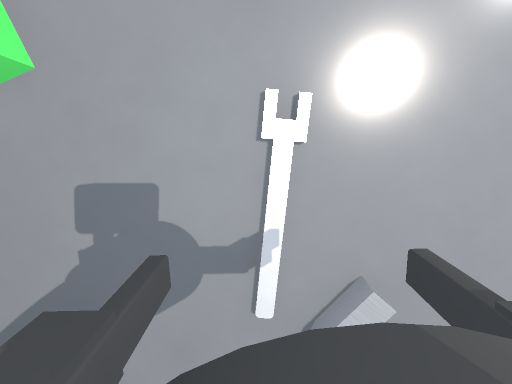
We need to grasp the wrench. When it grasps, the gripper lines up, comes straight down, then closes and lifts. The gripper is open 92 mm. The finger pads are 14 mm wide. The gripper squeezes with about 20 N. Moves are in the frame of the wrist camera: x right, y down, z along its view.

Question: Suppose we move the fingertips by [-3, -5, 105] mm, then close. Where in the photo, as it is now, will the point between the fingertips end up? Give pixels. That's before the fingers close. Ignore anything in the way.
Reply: [268, 224]

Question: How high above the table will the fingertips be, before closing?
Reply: 15 mm

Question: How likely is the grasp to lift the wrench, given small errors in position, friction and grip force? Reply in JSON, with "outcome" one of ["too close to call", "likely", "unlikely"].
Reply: {"outcome": "unlikely"}

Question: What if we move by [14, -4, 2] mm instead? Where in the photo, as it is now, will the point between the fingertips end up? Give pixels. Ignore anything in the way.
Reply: [322, 258]

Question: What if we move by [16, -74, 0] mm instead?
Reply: [329, 77]
